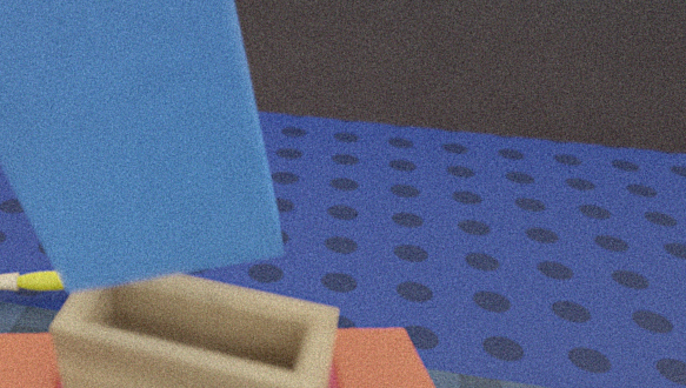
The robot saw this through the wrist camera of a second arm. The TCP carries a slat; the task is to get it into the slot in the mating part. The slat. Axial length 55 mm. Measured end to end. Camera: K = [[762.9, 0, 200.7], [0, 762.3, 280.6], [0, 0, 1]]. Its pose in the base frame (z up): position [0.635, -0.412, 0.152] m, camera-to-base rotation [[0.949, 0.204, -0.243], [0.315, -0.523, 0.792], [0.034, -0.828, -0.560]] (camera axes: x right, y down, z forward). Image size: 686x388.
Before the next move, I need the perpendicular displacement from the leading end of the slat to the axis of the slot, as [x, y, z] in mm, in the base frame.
[2.9, -2.8, -0.5]
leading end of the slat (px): (173, 255)
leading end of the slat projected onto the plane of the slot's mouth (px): (176, 290)

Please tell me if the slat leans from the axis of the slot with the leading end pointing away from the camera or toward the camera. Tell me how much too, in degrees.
away, 1°

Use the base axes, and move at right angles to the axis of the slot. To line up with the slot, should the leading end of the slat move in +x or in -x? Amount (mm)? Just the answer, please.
+x, 2.9 mm
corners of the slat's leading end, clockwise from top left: (74, 253), (278, 215), (283, 256), (68, 295)

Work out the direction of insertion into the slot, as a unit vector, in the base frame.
[0.00, 0.17, -0.98]

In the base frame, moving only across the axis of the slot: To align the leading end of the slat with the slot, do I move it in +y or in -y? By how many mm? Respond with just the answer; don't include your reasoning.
-y, 2.8 mm
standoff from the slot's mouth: 4.6 mm
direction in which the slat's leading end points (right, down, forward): [0.23, 0.68, 0.69]
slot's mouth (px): (195, 318)

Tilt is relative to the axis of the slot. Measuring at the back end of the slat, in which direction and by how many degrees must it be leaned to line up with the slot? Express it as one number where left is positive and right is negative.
-12°

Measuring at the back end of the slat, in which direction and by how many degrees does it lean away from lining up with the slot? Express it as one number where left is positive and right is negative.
+12°

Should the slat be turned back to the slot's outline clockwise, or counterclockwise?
clockwise

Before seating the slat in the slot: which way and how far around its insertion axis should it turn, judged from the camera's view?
clockwise 19°

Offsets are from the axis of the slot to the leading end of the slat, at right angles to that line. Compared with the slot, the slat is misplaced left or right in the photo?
Left

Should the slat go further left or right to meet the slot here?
right

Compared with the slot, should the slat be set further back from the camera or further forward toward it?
Further forward
